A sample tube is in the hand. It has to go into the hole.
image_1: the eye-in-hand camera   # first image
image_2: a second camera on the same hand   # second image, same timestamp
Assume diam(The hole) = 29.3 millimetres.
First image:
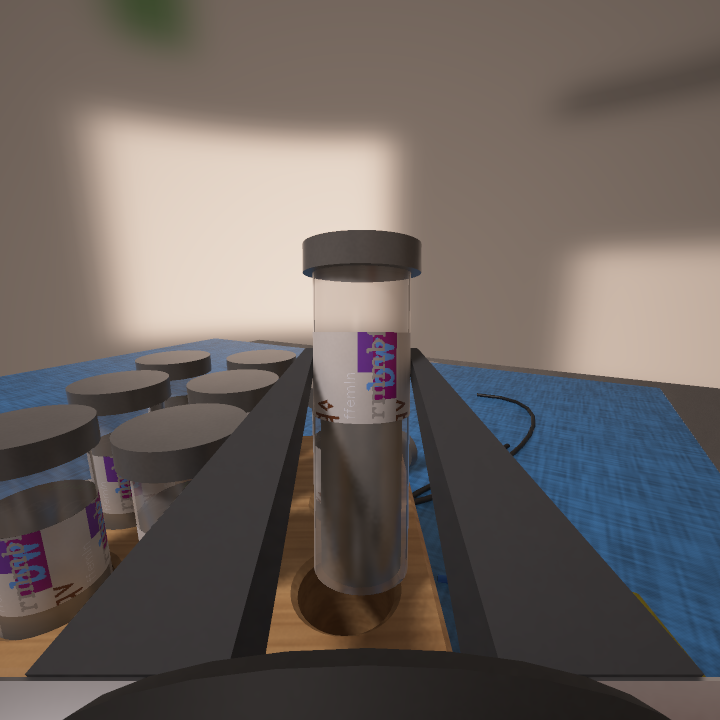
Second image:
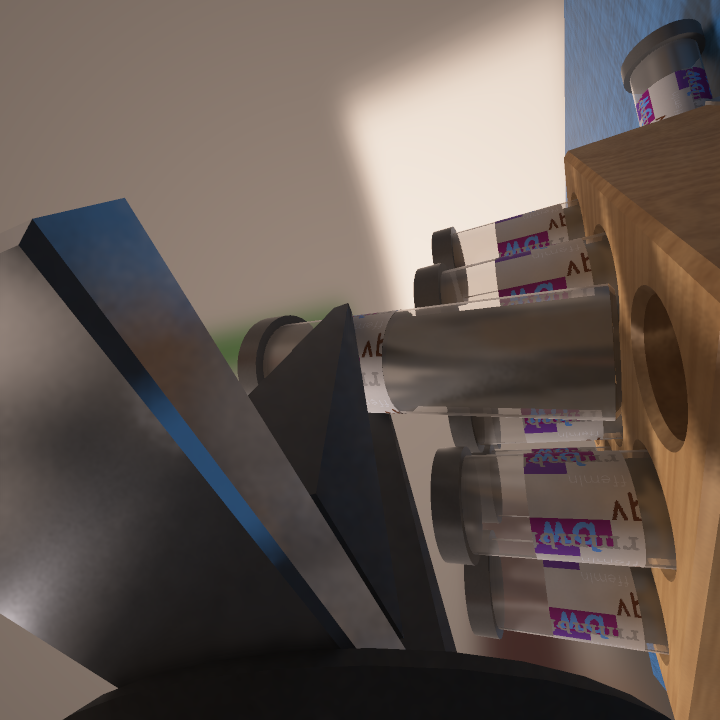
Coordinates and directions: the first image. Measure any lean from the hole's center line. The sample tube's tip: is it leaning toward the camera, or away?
toward
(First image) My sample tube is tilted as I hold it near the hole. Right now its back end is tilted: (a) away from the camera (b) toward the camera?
a
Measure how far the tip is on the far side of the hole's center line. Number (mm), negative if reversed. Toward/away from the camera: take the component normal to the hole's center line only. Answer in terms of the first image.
0.5
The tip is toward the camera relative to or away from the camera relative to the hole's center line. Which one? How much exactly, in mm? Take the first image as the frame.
away, 0.5 mm
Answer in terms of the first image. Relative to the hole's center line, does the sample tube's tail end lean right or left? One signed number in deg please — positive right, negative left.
1
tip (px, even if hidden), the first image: x=360, y=566
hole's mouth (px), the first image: x=346, y=585
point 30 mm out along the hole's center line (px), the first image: x=344, y=496
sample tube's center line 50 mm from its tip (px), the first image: x=361, y=402
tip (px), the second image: x=616, y=351
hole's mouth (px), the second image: x=654, y=367
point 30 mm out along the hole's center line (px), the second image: x=497, y=384
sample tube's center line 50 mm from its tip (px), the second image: x=396, y=361
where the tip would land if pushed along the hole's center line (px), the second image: x=653, y=347
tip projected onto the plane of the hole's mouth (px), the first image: x=361, y=583
